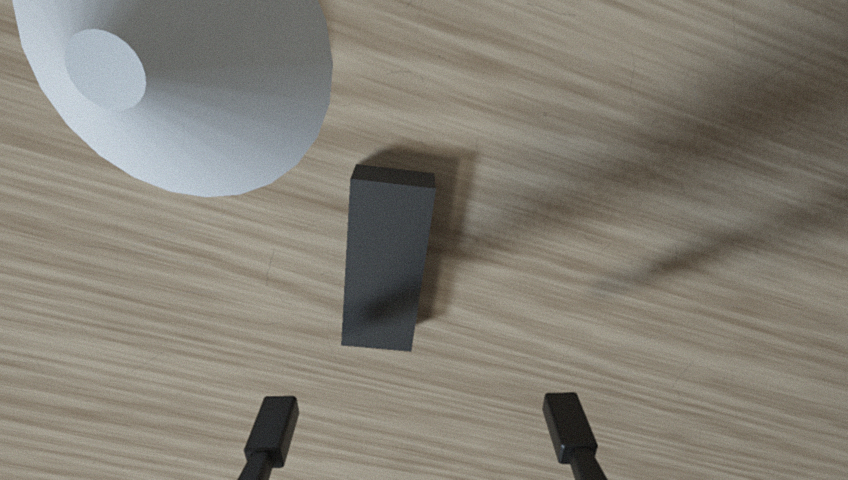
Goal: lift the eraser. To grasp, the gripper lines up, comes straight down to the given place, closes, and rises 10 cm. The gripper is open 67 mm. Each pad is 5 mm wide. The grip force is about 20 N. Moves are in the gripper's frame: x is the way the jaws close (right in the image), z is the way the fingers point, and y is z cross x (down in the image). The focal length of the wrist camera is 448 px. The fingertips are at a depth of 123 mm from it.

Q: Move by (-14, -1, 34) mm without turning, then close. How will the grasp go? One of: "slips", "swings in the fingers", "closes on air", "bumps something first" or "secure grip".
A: secure grip
